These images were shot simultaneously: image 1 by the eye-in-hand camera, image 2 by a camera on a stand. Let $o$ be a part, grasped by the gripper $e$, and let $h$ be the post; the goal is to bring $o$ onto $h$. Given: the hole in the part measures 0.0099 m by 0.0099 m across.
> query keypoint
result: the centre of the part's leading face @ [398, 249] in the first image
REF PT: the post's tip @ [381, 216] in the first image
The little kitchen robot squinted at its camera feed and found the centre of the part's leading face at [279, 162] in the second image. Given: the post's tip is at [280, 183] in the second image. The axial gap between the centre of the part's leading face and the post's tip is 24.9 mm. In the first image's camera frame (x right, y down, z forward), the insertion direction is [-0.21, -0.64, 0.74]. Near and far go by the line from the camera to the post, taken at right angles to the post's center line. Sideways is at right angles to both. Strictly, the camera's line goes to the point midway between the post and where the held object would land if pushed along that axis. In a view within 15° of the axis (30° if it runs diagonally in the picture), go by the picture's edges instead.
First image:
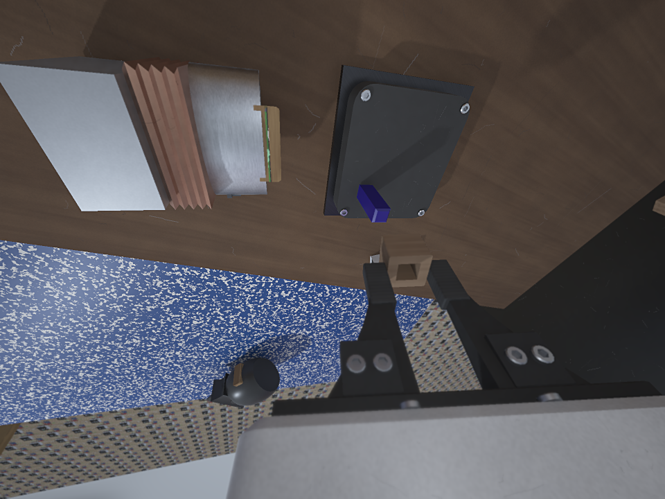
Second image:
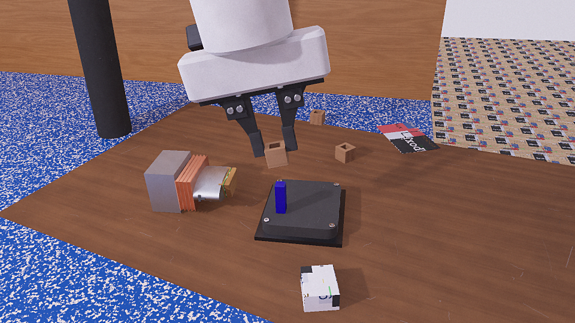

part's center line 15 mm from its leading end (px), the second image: [275, 147]

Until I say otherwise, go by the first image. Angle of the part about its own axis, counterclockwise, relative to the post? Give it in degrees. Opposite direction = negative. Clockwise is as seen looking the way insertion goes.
9.1

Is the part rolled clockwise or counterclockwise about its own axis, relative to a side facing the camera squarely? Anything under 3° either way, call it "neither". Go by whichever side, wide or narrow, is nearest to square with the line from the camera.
clockwise

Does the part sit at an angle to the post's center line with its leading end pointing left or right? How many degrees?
right, 6.5°

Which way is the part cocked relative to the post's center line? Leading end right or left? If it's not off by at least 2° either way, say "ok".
right
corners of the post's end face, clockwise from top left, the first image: [377, 211], [389, 211], [385, 221], [374, 221]
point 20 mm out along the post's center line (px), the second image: [279, 165]
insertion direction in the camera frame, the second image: [0.03, 0.86, 0.51]
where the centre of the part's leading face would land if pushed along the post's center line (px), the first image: [380, 222]

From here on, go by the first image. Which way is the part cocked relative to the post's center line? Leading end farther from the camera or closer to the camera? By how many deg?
farther, 8.9°
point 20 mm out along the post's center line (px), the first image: [396, 237]
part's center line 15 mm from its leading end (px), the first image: [406, 269]

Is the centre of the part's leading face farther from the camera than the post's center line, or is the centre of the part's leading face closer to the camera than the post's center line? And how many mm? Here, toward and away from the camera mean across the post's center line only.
farther, 3.0 mm

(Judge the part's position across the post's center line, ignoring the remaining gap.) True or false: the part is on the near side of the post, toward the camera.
False
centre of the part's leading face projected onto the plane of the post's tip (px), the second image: [279, 185]

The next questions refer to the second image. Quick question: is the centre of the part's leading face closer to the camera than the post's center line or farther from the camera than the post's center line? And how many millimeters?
closer, 3.7 mm

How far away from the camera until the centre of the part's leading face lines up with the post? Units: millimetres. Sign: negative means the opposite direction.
3.7
